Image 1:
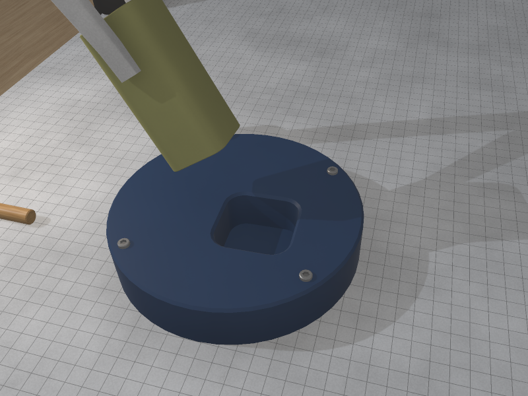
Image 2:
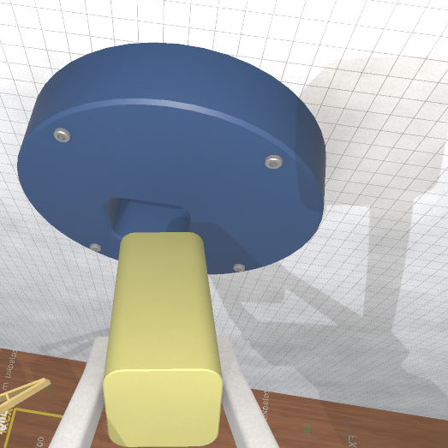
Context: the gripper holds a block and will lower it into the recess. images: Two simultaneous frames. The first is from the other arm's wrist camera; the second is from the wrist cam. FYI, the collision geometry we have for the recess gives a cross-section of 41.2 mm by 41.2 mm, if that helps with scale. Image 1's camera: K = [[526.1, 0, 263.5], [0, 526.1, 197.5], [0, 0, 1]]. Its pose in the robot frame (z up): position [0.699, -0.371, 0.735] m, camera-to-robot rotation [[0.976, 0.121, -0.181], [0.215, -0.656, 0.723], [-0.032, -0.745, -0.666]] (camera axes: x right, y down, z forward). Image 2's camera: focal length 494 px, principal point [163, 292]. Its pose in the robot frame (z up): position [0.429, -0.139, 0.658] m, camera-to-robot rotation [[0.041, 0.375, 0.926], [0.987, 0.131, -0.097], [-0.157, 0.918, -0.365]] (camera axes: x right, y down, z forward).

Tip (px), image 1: [207, 148]
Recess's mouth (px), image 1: [256, 221]
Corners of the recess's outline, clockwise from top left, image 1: [231, 191], [302, 201], [286, 255], [208, 242]
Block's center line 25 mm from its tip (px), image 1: [180, 107]
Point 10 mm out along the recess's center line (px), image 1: [256, 207]
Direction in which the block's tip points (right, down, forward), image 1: [0.51, 0.79, 0.34]
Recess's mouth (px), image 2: [148, 225]
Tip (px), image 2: [162, 267]
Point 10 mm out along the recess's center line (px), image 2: [145, 242]
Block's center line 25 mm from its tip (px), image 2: [162, 303]
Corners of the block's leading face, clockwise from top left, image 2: [119, 232], [204, 231], [200, 299], [123, 300]
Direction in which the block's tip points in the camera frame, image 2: [-0.01, -0.59, 0.81]
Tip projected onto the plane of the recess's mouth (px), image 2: [174, 197]
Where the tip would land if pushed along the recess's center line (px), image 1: [213, 198]

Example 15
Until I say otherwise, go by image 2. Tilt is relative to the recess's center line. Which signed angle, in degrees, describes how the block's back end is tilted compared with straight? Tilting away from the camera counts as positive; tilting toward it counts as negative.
-33°

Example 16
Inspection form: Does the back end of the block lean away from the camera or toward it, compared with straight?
The back end leans 33° toward the camera.

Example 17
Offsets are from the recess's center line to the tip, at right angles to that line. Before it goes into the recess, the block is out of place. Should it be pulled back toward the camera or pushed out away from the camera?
Pushed out

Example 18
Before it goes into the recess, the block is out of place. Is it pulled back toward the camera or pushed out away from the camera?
Pulled back

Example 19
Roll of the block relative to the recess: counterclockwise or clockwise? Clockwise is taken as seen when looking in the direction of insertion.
Counterclockwise

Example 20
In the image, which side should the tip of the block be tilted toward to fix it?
Right

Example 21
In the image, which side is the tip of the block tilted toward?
Left

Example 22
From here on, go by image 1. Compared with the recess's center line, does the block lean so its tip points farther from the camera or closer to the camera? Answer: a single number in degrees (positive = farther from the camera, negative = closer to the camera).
-21

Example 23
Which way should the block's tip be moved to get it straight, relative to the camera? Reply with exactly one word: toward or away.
away

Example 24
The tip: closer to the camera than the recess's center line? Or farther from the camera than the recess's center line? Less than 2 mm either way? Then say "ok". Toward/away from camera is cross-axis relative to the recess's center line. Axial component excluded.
Farther

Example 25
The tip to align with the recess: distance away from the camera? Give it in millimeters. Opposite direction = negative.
-21.9
